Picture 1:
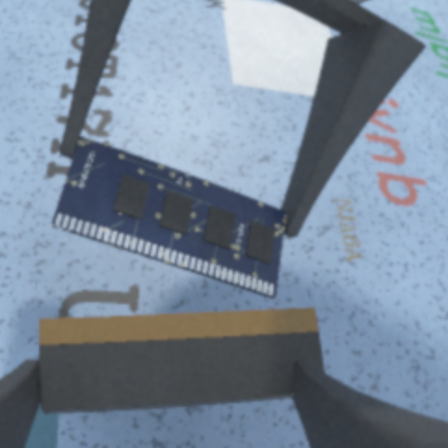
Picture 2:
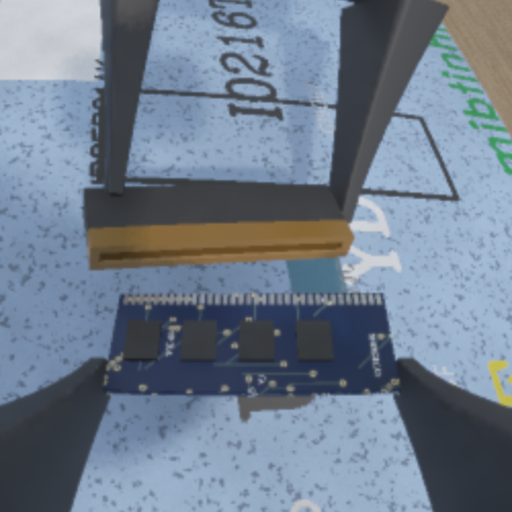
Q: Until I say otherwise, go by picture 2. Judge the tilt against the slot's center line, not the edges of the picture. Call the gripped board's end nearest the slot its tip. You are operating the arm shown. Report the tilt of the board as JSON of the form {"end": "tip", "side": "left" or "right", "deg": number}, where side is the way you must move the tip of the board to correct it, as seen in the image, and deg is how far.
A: {"end": "tip", "side": "left", "deg": 14}

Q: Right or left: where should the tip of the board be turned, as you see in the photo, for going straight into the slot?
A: left

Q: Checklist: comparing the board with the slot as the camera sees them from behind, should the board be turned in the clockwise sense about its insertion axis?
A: Yes

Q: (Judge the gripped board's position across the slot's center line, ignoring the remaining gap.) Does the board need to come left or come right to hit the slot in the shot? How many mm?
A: Left, 2 mm

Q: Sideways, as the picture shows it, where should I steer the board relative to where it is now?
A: Further left

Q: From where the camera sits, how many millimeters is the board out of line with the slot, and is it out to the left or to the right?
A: 2 mm, to the right

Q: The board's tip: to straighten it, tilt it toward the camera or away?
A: Toward, by 7°.

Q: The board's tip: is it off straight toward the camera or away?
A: Away, by 7°.

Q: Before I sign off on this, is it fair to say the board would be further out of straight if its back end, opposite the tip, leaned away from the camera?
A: No
